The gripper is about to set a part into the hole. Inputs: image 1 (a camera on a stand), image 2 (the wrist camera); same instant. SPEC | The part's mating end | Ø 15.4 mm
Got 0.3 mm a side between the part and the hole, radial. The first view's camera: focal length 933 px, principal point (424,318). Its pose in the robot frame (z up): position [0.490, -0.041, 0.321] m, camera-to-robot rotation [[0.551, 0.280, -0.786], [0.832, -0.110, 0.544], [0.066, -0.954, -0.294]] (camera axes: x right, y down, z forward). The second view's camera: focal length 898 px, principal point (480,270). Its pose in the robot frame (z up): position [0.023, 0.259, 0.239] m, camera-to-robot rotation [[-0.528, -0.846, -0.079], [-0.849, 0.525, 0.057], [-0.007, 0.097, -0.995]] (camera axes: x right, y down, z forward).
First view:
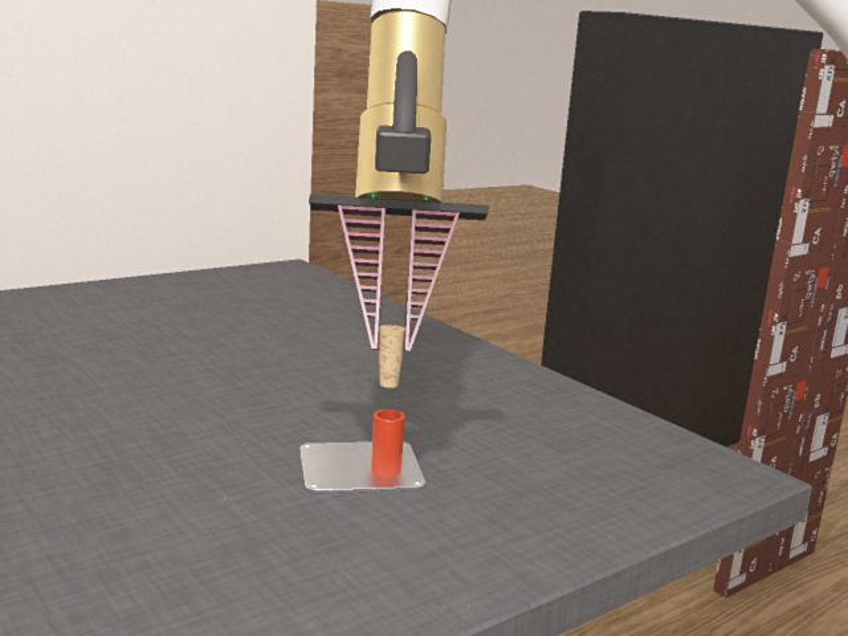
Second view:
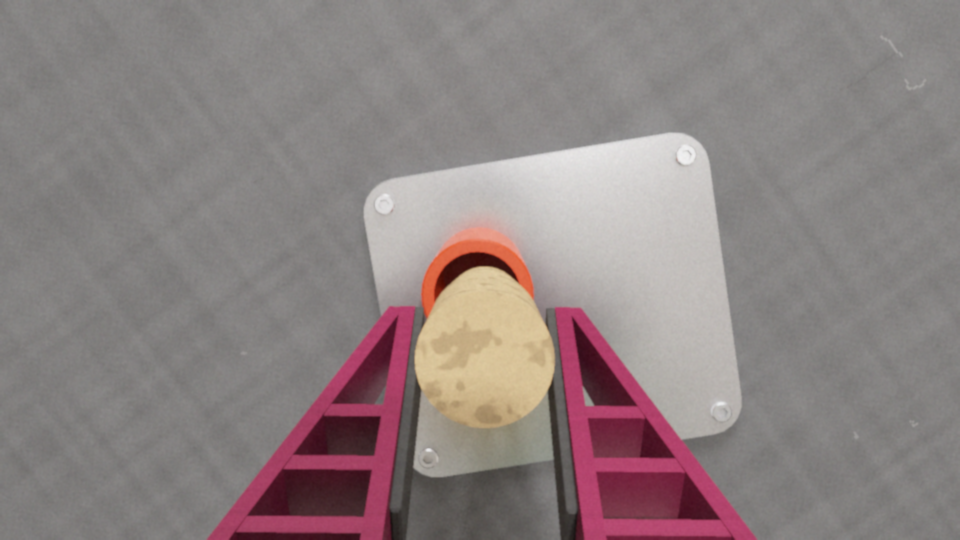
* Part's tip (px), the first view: (389,384)
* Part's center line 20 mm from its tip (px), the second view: (484,329)

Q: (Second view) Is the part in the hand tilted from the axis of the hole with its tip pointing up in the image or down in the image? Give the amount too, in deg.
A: 2° up

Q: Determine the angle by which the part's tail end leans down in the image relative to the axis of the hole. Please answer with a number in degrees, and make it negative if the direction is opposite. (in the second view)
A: 2
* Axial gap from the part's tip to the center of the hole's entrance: 22.2 mm
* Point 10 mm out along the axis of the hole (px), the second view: (476,302)
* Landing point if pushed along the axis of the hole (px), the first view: (387,415)
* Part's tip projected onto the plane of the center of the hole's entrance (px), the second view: (484,287)
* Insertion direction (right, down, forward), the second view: [0.01, -0.10, 1.00]
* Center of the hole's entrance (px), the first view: (389,415)
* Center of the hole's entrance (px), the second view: (477,295)
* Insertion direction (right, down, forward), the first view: [-0.07, 0.95, 0.29]

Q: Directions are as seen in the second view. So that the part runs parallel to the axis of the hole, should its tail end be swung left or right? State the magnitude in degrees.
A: 0°

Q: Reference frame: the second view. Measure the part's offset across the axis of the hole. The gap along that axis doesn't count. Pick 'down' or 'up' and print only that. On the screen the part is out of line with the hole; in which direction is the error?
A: up
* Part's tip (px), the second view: (484,304)
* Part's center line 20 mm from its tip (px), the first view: (390,355)

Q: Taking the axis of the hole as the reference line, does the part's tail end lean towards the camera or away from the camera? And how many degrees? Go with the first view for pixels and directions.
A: 2° away

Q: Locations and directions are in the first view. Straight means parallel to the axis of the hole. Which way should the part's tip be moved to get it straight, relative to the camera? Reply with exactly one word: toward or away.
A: away
